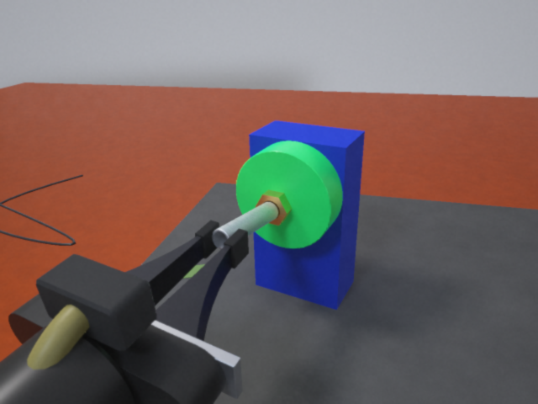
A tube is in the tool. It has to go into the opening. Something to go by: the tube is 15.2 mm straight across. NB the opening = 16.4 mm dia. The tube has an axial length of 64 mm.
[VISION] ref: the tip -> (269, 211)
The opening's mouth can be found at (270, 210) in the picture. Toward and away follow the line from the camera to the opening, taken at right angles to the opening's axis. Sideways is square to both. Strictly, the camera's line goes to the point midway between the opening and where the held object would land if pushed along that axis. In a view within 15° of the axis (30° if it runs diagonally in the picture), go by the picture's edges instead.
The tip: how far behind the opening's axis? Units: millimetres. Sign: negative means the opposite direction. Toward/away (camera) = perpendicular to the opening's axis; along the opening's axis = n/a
-0.4
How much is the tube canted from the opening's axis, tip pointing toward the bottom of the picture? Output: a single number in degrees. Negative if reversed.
7
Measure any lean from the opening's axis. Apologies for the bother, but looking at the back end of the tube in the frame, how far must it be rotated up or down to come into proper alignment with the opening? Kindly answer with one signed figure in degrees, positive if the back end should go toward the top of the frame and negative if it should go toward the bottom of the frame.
-7°
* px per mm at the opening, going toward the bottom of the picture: 1.3
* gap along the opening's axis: 2.1 mm
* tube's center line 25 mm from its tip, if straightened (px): (254, 224)
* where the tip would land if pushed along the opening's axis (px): (271, 209)
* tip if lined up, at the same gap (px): (269, 211)
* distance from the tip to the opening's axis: 0.4 mm
